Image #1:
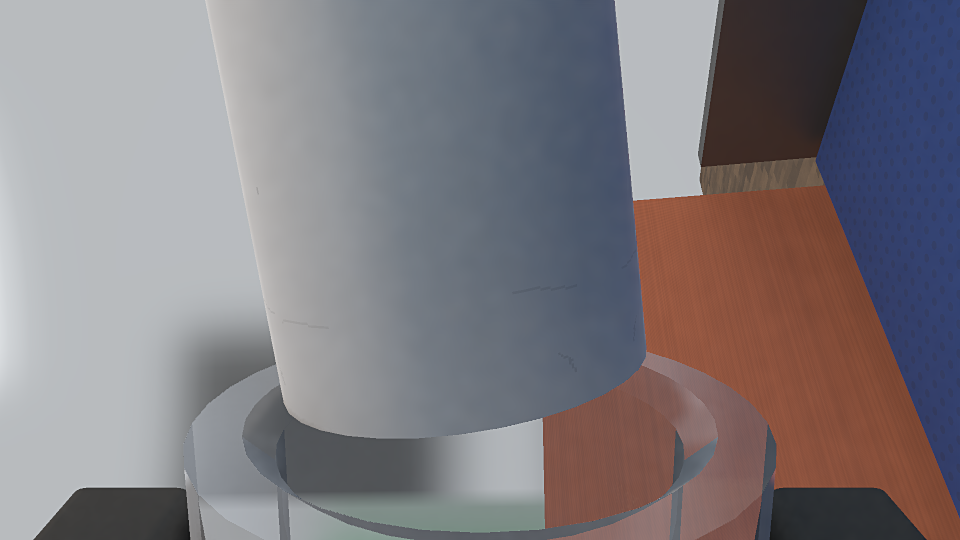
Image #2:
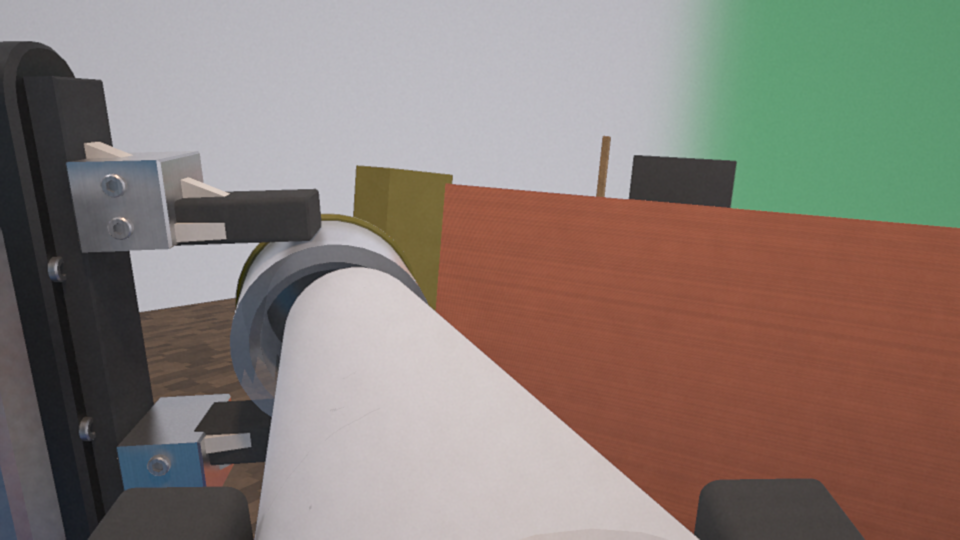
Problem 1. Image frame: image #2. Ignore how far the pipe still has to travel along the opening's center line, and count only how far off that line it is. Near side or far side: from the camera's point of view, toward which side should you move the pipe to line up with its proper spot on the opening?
Far side
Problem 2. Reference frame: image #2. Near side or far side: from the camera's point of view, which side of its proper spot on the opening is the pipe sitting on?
Near side
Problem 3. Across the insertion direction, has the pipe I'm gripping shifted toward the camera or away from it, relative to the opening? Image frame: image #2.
It has shifted toward the camera.
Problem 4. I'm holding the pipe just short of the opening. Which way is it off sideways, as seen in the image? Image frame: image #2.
Right.
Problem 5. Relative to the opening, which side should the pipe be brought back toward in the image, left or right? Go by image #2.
Left
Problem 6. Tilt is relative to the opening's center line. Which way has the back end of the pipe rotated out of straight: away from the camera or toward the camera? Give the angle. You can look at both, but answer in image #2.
Toward the camera, 7.5°
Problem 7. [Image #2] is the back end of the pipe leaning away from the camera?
no
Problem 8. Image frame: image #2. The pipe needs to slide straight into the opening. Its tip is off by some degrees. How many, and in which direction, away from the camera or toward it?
7.5 degrees, away from the camera.
